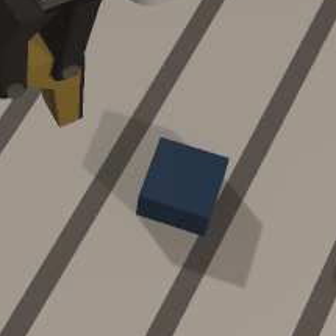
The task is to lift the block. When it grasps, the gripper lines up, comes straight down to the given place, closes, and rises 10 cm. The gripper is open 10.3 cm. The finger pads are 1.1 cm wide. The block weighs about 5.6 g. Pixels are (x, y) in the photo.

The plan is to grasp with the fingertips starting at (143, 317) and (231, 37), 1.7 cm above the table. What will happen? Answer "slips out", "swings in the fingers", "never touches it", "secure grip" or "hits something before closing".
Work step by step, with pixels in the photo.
Way in: clear.
Between the pads: nothing. They close 0.5 cm short of it.
Answer: never touches it
